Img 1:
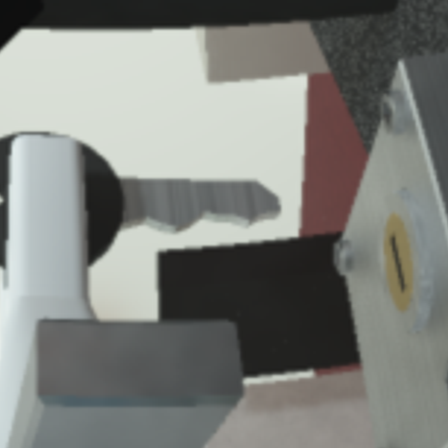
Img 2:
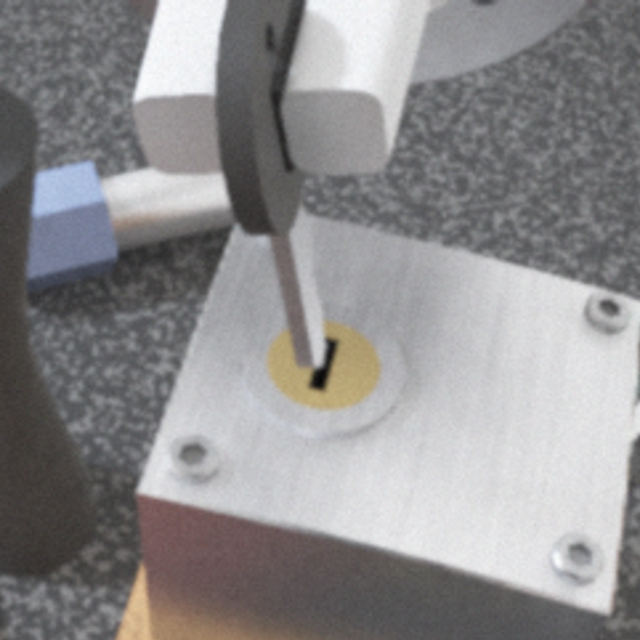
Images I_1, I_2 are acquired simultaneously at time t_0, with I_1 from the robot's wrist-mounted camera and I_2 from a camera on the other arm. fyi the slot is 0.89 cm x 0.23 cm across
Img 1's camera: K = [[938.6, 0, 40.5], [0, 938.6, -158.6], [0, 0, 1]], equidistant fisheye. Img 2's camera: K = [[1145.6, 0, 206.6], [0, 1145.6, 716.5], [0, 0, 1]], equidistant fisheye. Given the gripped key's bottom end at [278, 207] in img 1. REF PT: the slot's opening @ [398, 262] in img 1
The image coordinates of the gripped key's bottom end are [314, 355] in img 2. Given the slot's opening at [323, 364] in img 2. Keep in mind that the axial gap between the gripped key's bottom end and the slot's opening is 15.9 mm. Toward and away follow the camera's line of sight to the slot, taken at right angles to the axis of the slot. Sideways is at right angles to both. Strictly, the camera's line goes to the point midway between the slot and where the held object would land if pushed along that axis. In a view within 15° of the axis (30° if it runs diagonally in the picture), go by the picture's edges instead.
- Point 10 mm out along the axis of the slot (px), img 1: [330, 272]
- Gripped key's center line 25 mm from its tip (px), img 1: [109, 205]
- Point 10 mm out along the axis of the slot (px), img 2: [331, 314]
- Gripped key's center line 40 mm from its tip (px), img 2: [256, 61]
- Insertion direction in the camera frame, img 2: [-0.01, 0.34, 0.94]
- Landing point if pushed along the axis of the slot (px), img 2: [303, 434]
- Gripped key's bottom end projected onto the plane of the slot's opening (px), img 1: [382, 194]
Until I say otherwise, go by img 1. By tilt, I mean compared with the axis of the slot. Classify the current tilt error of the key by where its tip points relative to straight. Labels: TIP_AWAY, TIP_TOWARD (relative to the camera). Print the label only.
TIP_AWAY
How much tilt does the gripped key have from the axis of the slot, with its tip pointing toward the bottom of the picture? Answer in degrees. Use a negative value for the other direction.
+5
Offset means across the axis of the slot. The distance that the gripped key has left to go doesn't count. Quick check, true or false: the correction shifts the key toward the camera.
True
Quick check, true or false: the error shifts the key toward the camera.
False
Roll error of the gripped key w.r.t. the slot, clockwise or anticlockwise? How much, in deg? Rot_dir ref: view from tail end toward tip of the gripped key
Anticlockwise, 5°
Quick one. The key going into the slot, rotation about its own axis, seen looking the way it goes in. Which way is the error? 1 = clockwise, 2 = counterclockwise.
2
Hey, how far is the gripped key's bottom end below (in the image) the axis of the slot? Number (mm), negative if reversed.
-10
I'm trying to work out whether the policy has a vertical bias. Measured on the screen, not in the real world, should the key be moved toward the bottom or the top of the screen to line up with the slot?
Bottom
